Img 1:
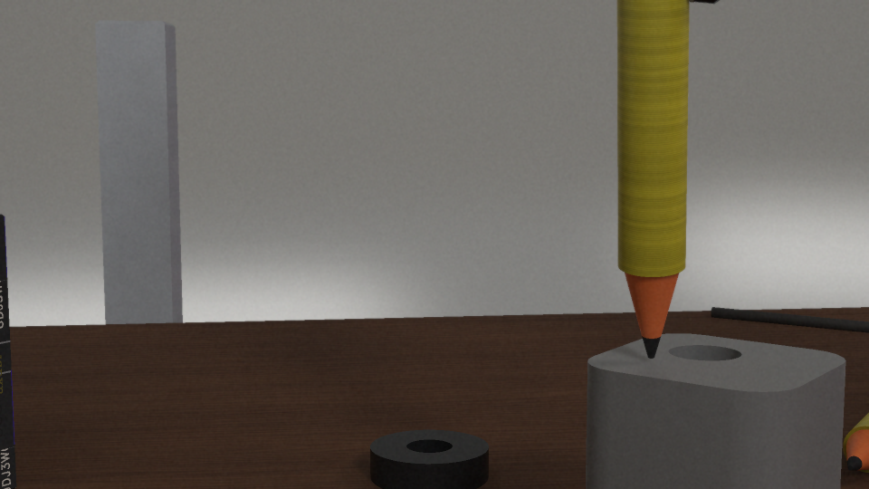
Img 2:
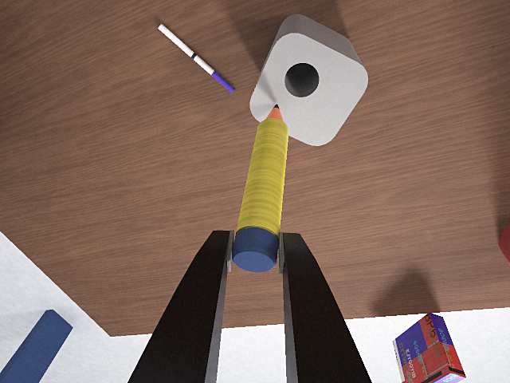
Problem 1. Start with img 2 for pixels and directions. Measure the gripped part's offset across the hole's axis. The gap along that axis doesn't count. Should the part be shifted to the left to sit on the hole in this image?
No

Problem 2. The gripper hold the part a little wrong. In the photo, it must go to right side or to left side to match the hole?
Right side

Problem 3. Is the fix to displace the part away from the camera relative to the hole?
No

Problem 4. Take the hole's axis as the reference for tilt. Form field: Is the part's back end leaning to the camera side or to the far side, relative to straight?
The back end leans 11° to the far side.

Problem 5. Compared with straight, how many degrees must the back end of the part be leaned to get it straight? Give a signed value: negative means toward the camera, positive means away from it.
-11°

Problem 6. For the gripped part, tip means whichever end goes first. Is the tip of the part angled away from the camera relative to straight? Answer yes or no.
no
